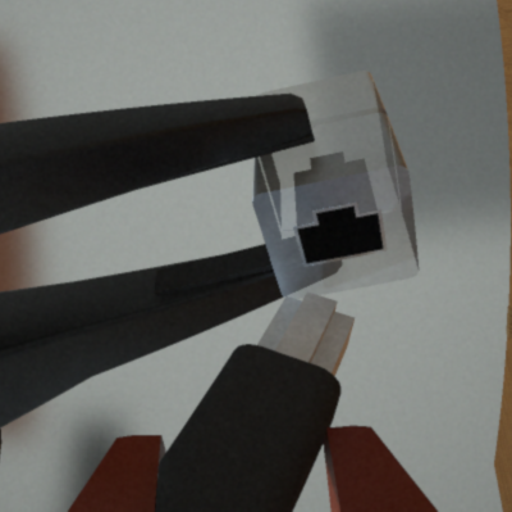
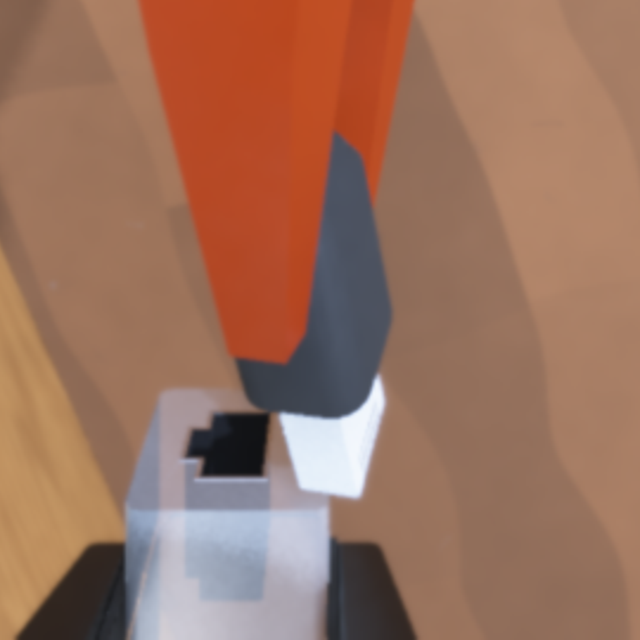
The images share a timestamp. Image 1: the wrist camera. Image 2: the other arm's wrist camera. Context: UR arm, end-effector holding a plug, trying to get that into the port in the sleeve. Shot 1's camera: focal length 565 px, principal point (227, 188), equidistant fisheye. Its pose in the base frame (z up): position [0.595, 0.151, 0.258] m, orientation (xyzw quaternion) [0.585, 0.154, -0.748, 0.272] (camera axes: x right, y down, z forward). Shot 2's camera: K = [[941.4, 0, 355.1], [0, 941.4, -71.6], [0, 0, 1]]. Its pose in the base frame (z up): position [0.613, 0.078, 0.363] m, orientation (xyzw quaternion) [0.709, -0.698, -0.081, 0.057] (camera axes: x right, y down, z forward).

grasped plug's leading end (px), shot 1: (317, 320)
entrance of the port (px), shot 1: (341, 239)
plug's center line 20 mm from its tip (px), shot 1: (271, 410)
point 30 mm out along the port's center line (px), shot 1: (363, 408)
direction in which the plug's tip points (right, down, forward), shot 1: [0.43, -0.45, 0.78]
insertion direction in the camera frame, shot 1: [0.06, -0.57, 0.82]
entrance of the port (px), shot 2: (237, 443)
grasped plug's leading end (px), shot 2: (344, 445)
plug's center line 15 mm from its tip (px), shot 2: (321, 351)
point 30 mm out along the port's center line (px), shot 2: (238, 202)
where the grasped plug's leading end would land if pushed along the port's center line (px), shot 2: (343, 478)
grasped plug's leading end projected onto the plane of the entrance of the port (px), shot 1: (316, 302)
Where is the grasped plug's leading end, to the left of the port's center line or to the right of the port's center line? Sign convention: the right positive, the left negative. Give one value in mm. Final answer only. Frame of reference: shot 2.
12.5
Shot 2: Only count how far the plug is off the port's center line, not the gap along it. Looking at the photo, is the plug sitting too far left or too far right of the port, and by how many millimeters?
Too far right, 12.5 mm
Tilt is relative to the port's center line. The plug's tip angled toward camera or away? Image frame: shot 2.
away
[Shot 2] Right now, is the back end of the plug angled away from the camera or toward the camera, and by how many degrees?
Toward the camera, 20 degrees
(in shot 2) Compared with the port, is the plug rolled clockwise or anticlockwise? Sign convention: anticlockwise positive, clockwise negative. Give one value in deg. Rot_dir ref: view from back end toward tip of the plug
-18
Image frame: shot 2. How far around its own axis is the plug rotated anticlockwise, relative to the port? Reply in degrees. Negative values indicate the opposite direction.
-18
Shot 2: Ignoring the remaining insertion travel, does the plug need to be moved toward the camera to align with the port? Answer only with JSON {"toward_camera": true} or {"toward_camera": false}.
{"toward_camera": false}
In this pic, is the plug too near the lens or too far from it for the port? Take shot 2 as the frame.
Too near
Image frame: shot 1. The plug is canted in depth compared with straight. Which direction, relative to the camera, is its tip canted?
Away from the camera
